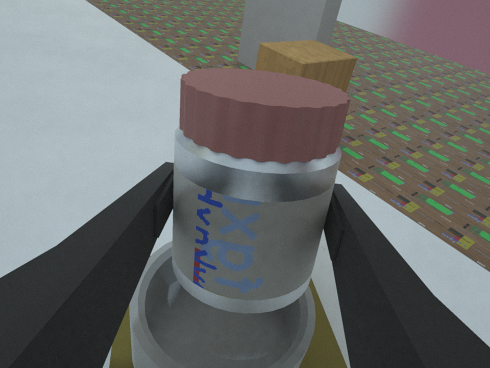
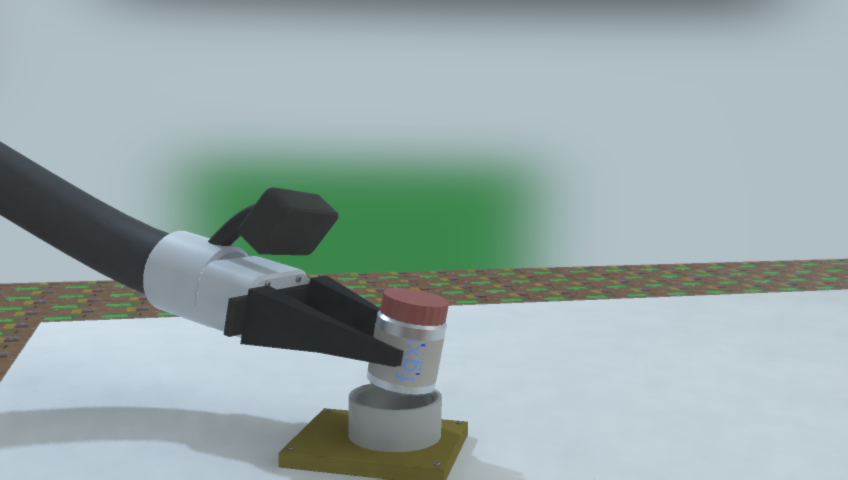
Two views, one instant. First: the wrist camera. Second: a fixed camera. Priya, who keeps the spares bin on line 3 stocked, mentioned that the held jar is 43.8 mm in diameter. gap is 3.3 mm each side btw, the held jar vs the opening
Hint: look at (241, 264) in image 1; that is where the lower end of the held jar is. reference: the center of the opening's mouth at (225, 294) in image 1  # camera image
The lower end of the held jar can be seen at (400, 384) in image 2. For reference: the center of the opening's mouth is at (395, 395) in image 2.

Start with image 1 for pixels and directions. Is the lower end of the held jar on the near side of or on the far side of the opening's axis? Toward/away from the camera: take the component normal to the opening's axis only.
far side

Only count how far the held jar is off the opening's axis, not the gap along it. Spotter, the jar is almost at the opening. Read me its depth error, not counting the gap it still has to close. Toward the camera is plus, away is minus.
-6 mm

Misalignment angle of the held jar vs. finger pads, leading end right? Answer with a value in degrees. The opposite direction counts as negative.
0

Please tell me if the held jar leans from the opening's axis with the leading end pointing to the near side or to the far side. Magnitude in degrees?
8 degrees to the near side

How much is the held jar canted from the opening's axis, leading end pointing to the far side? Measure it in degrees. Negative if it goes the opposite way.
-8

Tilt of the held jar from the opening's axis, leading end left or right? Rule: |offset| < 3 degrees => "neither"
right

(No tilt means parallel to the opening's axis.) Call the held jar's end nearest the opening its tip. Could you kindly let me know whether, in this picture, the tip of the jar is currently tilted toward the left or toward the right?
The tip is tilted toward the right.

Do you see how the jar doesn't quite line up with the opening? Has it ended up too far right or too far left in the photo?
It's ended up too far right.

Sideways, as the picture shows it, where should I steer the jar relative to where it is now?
Further left
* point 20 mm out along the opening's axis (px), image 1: (233, 251)
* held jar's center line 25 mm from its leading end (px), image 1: (250, 196)
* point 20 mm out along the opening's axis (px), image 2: (395, 365)
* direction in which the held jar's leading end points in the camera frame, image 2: [-0.18, 0.97, 0.16]
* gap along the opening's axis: 0.9 cm
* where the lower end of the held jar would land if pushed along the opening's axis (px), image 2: (400, 398)
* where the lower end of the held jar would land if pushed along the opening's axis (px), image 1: (237, 283)

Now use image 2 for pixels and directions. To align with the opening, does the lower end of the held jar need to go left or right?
left
